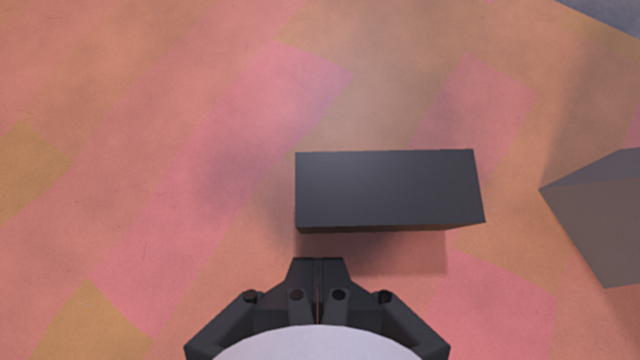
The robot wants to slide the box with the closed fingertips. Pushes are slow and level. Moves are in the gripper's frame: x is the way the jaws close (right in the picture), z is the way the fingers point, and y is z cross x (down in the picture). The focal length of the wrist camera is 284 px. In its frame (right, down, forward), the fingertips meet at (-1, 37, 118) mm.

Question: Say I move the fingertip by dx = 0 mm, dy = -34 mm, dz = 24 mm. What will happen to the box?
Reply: It slides, and turns clockwise by about 40° (seen from above).

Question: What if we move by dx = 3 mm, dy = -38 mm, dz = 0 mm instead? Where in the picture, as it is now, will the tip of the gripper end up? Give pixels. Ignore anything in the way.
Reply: (325, 185)
